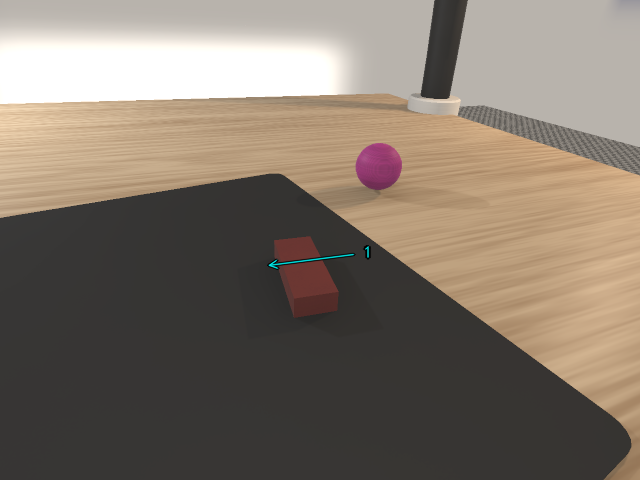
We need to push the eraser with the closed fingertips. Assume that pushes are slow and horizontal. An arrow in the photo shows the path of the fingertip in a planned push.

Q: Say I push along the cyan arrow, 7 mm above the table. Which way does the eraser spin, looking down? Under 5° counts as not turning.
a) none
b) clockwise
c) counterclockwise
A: c

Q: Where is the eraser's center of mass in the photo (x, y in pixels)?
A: [302, 272]
